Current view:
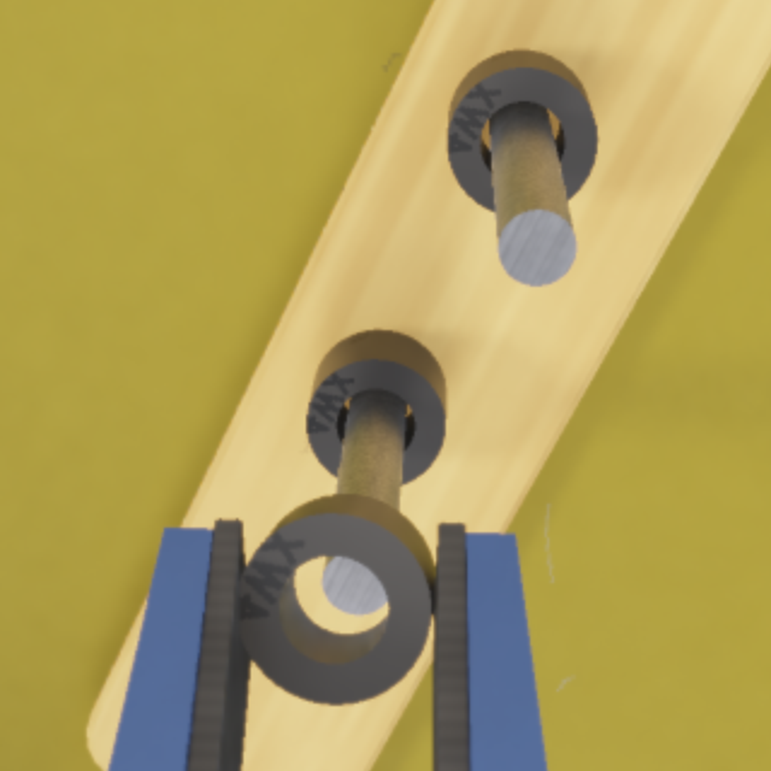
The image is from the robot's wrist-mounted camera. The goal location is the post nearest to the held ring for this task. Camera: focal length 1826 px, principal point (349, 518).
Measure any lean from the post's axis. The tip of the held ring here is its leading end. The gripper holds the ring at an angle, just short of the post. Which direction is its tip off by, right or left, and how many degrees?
Right, 4 degrees

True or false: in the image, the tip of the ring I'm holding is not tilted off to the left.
True

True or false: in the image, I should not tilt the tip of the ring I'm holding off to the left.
False

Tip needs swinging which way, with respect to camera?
Toward the camera.

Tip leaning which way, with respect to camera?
Away from the camera.

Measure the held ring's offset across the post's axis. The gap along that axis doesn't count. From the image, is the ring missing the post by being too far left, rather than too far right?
Yes

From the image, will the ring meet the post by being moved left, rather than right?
No

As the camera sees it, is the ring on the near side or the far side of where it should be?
the near side

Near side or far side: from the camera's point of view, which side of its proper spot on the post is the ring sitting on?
Near side

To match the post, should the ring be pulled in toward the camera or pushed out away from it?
Pushed out
